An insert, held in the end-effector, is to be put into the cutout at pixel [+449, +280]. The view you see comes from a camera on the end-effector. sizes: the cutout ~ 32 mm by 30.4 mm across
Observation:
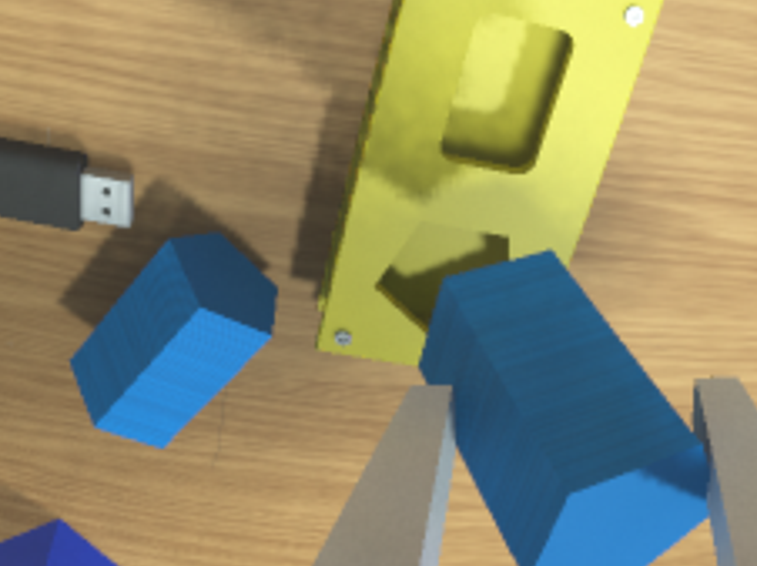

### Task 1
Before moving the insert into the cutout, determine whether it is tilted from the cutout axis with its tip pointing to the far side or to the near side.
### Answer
near side
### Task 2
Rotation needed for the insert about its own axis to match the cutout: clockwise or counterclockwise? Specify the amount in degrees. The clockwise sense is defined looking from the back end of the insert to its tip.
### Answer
clockwise, 19°
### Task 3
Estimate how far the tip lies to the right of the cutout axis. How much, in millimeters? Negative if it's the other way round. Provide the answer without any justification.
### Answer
8.1
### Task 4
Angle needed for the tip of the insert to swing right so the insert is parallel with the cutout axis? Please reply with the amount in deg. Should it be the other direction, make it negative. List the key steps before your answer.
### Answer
Tip at (500, 322)
30 mm back along its center line: (575, 441)
If it were straight, that would be at (530, 439)
The difference has a component of 44.3 px right
At about 6.73 px/mm, that's 44.3 / 6.73 = 6.6 mm
Its back end leans asin(6.6 / 30) = 13° that way, so its tip points left
So: 13
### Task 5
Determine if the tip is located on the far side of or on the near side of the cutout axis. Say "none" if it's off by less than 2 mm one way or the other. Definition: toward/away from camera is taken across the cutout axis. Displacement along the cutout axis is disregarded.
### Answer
near side
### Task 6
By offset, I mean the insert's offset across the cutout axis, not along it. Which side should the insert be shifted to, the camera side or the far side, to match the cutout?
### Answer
The far side, 16.9 mm.
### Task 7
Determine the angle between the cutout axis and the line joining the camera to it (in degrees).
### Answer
34°
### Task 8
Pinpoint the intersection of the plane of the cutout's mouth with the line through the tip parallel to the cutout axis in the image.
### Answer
(473, 208)
